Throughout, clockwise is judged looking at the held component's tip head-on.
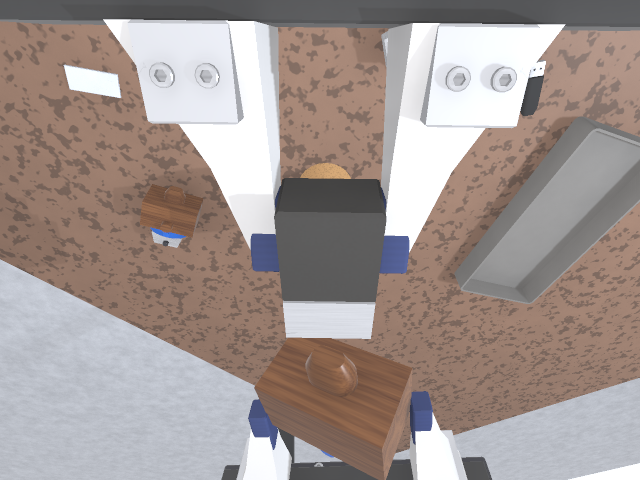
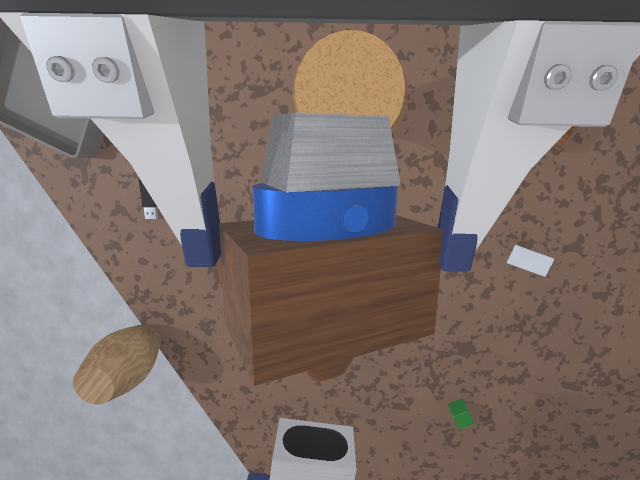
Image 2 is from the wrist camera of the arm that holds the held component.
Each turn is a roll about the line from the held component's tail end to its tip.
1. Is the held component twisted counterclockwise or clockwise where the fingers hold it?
clockwise
